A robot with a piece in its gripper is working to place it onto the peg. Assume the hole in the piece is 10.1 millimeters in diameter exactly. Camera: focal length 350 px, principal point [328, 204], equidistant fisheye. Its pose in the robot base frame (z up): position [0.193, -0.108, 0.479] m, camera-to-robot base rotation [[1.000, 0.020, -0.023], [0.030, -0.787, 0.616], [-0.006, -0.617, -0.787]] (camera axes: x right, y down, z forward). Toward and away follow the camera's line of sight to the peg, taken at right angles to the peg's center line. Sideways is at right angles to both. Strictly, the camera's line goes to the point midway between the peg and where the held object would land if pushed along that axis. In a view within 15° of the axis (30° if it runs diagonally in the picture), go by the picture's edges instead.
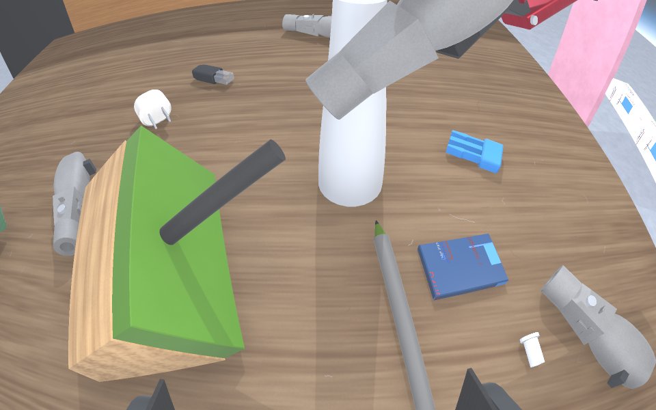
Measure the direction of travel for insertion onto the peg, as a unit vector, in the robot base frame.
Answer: [-0.81, -0.28, -0.52]

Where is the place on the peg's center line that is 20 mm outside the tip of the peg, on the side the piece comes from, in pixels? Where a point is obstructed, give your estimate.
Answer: [319, 119]

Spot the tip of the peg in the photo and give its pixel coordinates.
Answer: [277, 149]

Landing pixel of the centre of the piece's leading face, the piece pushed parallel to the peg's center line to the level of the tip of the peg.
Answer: [269, 138]

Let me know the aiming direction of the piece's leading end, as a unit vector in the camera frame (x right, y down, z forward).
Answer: [-0.77, 0.57, 0.28]

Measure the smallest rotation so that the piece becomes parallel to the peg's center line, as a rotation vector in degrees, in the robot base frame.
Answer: [0, 4, -2]

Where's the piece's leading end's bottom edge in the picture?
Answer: [339, 120]

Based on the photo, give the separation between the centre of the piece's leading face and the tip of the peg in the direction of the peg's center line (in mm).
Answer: 25.2

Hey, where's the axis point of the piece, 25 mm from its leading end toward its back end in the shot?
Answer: [375, 57]

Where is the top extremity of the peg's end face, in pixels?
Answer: [270, 139]

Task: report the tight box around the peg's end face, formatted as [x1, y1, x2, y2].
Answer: [269, 139, 285, 160]

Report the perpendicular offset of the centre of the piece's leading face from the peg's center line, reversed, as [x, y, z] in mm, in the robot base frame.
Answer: [3.2, -2.8, -3.4]
